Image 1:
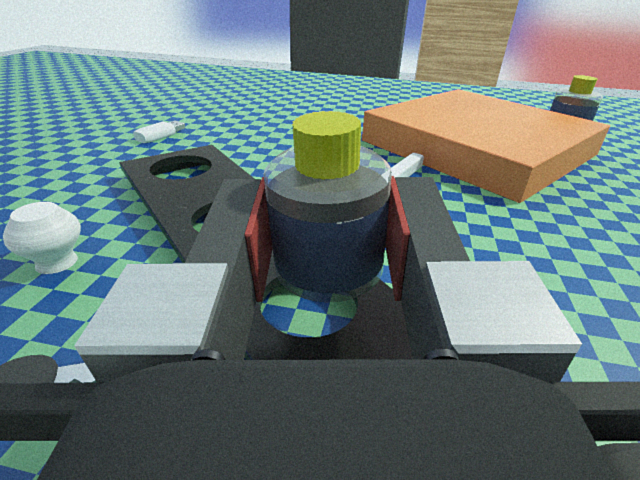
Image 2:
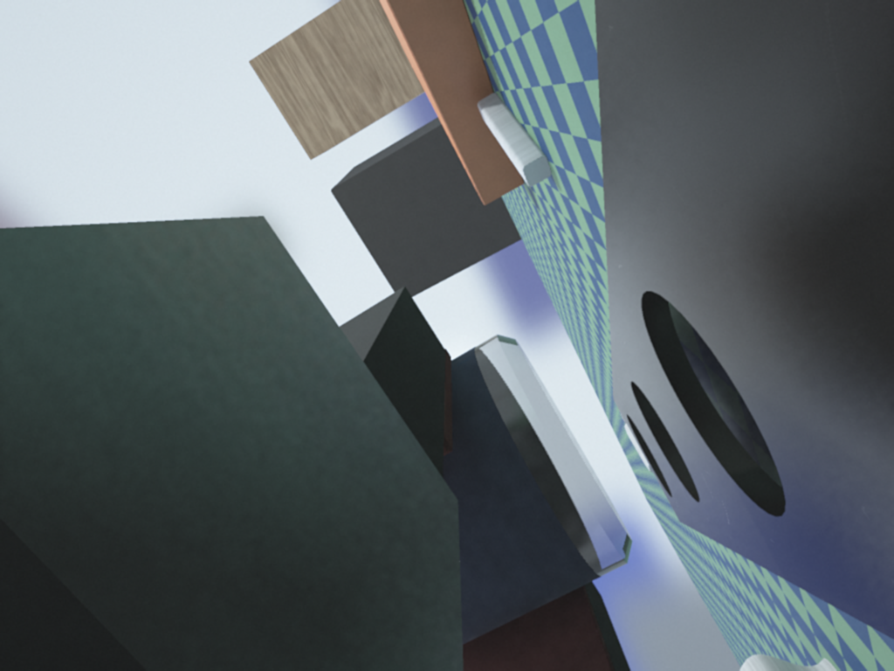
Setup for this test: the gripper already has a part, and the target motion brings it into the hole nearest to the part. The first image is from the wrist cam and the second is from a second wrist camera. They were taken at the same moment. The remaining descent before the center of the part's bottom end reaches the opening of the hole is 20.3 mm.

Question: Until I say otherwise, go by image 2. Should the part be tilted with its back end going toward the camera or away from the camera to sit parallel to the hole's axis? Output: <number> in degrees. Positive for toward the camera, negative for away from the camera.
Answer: -1

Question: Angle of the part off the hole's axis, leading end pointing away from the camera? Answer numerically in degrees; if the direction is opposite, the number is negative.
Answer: 1

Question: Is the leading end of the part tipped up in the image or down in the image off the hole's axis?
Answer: up

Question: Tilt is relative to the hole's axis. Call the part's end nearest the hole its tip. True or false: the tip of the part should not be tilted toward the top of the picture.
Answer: True

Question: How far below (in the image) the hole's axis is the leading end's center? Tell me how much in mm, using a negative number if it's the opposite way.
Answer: -3.0

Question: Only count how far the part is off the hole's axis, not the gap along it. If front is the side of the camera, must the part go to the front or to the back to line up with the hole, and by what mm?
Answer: To the back, 8.5 mm.

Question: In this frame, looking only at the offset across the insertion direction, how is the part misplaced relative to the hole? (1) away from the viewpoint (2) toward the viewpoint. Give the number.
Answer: 2
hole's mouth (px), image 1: [309, 299]
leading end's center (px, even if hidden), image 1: [329, 267]
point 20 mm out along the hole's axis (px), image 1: [309, 257]
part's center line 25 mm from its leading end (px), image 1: [328, 204]
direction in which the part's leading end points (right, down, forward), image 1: [0.02, 0.81, 0.59]
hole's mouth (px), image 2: [702, 397]
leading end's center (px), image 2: [570, 433]
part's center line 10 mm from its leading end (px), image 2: [511, 465]
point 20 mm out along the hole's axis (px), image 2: [583, 450]
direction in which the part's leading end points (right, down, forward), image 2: [0.85, -0.50, -0.13]
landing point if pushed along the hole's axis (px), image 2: [703, 373]
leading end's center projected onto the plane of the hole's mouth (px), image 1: [327, 311]

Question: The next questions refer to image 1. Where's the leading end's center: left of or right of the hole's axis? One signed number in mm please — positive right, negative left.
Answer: 6.9

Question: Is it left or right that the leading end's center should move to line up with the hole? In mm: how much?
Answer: 6.9 mm left
